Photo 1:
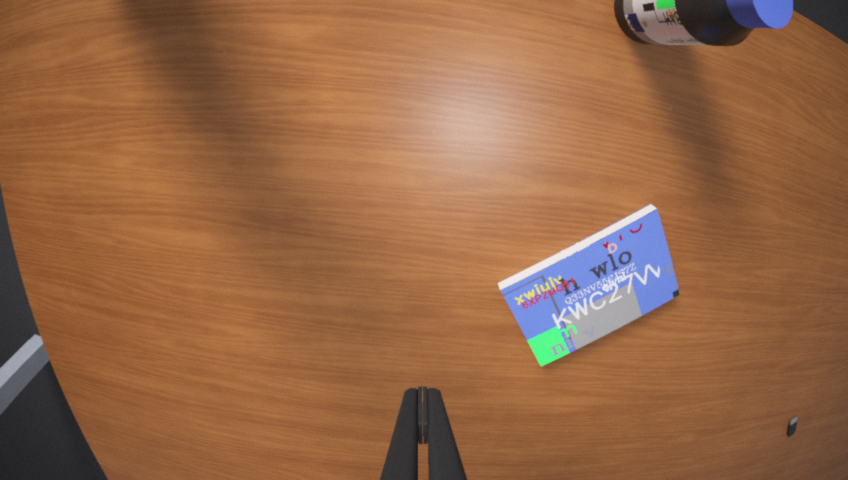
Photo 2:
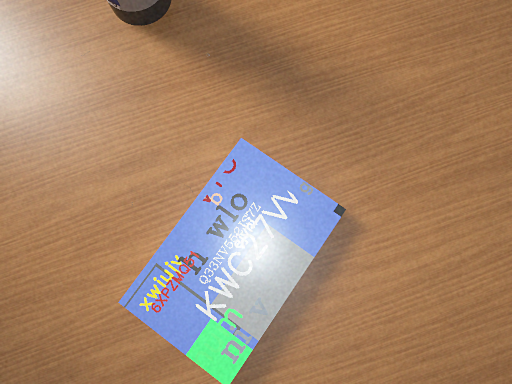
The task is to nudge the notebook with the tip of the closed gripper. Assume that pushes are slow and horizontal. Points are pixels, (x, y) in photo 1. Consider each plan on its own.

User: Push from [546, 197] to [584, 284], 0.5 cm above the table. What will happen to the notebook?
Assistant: It slides, and turns counterclockwise by about 5° (seen from above).

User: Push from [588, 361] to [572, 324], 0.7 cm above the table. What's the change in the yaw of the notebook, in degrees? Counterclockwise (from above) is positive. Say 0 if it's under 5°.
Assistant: -16

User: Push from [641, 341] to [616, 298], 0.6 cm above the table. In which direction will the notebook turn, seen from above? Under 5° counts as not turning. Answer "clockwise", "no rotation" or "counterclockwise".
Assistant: counterclockwise
